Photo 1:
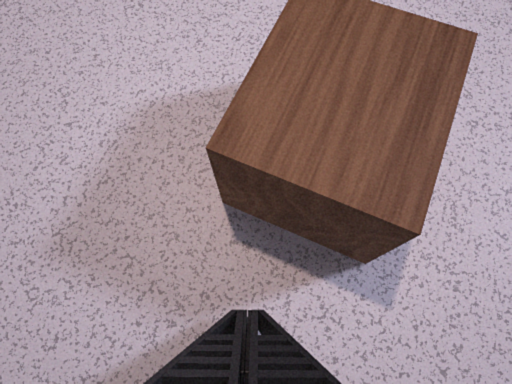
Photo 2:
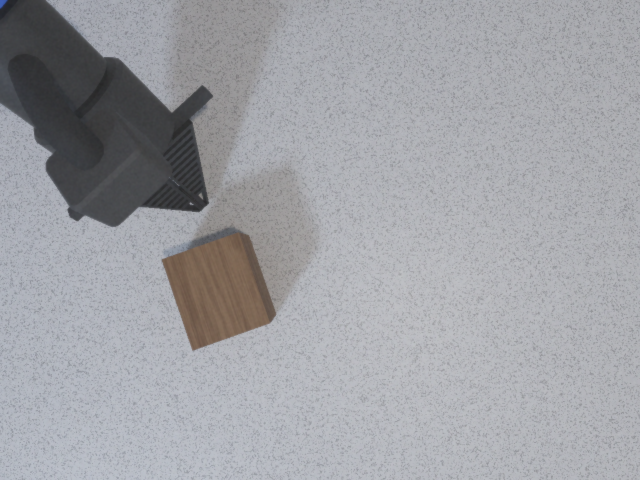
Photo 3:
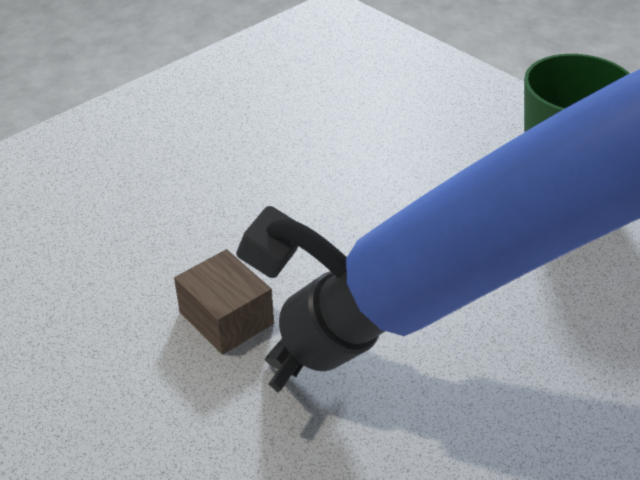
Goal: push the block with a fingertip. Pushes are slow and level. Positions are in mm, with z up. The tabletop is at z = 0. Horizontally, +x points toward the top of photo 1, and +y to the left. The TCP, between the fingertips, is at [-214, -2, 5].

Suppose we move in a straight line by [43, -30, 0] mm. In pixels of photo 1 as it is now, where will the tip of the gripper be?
[343, 175]

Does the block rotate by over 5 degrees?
Yes.

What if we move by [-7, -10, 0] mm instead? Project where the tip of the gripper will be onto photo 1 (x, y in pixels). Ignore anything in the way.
[284, 347]
